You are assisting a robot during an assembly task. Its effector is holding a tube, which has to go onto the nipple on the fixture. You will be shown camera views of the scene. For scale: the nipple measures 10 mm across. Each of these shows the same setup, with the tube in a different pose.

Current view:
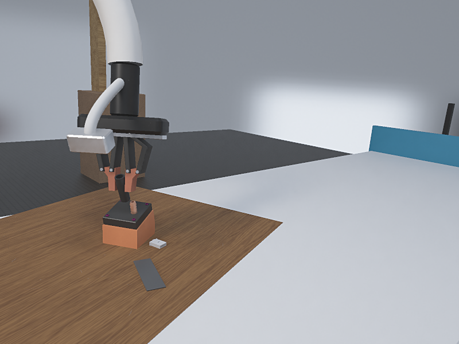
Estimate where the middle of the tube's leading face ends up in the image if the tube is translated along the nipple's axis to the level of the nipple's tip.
(125, 200)
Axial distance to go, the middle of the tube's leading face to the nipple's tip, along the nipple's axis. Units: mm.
2.5 mm

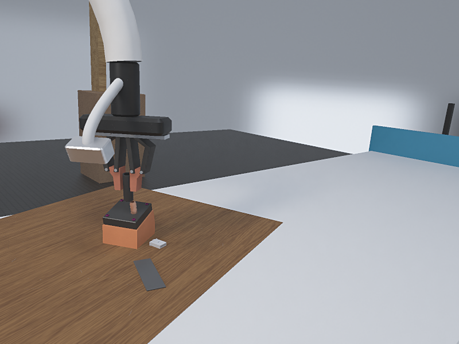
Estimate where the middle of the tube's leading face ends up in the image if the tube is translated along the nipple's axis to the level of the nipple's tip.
(128, 200)
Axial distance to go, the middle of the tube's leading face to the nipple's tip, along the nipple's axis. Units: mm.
1.6 mm

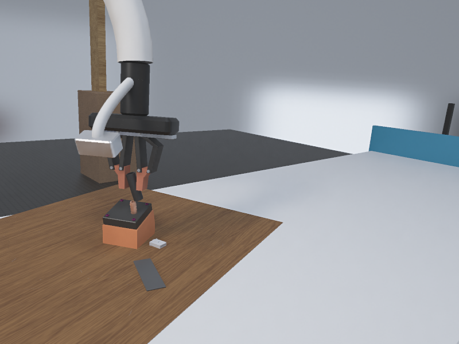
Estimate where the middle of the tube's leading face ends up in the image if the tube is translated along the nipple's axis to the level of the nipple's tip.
(138, 200)
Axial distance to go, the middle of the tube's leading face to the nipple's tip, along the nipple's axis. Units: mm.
2.2 mm

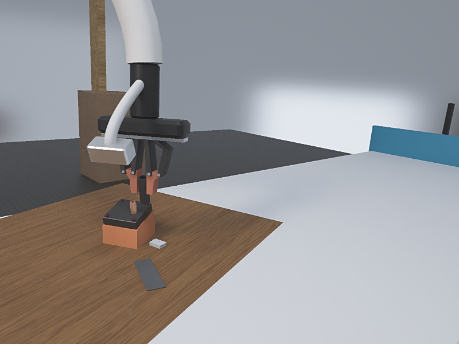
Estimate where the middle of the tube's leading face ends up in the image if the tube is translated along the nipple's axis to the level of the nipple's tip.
(145, 202)
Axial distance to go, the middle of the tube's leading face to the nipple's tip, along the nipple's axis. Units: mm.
1.3 mm

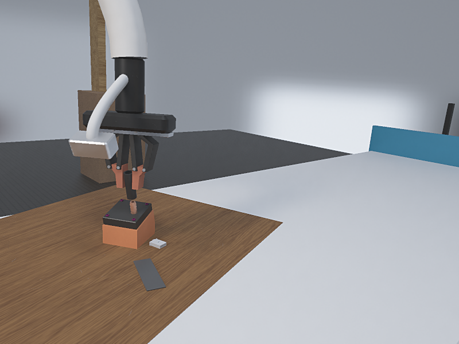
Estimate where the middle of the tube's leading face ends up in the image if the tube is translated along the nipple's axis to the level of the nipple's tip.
(132, 201)
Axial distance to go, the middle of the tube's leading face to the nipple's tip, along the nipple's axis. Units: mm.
8.0 mm

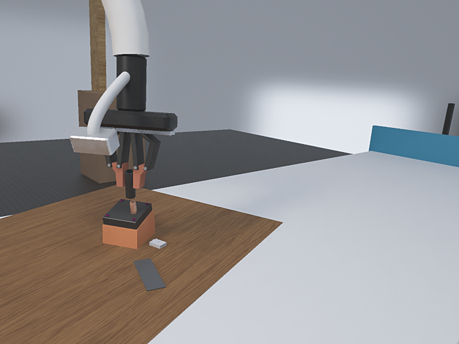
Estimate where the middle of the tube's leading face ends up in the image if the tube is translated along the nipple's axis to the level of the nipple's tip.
(131, 203)
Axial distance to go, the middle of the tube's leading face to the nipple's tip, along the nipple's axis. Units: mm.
12.4 mm

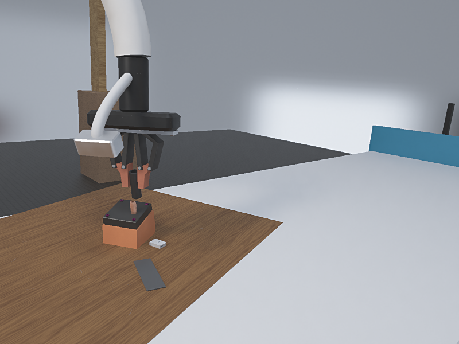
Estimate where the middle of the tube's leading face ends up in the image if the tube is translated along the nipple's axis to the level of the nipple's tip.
(137, 202)
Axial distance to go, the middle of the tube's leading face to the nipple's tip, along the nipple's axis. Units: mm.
10.3 mm

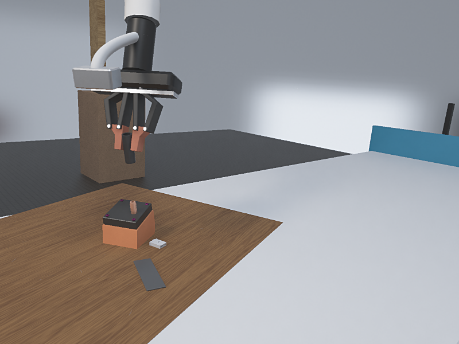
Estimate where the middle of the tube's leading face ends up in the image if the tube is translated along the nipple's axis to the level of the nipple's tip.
(135, 201)
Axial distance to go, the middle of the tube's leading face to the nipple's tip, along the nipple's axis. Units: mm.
68.0 mm
